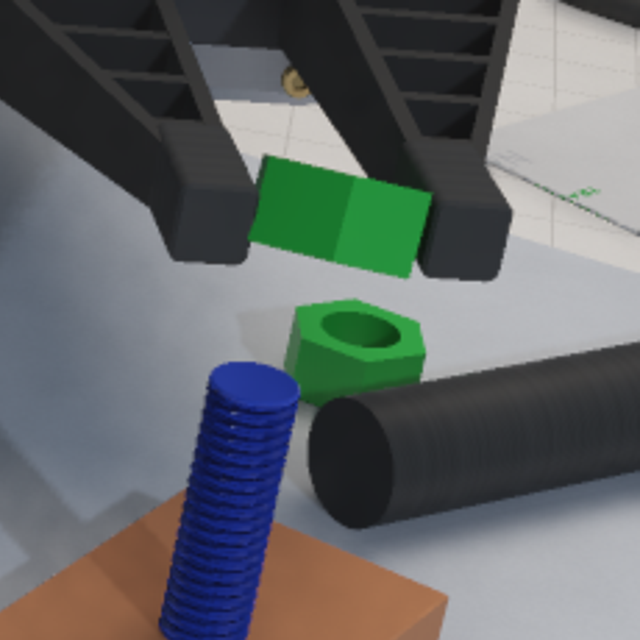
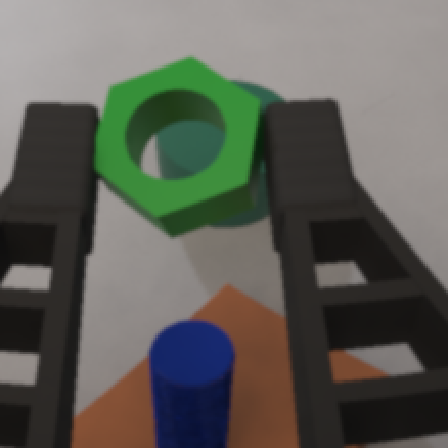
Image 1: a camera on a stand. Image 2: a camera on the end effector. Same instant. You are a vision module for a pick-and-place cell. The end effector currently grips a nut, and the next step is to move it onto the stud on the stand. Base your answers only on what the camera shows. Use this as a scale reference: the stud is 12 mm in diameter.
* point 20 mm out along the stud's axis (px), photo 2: (192, 276)
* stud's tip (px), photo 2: (192, 351)
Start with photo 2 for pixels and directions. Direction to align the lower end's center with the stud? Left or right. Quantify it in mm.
right, 0.5 mm
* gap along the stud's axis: 24.6 mm
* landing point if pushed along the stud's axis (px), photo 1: (284, 442)
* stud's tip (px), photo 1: (255, 381)
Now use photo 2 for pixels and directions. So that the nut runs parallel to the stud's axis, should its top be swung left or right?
right
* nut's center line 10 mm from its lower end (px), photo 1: (346, 175)
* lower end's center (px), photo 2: (188, 162)
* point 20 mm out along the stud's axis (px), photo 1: (285, 236)
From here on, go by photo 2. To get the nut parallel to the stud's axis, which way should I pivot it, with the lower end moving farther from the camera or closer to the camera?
closer
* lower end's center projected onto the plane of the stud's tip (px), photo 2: (188, 265)
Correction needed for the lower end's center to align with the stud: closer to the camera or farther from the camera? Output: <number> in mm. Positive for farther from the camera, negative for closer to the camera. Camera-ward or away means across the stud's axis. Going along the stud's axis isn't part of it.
-15.7
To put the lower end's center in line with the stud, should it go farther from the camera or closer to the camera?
closer
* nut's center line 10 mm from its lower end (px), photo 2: (175, 134)
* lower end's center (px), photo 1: (323, 258)
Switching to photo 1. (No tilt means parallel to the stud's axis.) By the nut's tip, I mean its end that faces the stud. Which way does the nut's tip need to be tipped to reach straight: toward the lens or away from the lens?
Away from the lens, by 22°.
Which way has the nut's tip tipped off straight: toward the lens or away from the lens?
Toward the lens, by 22°.
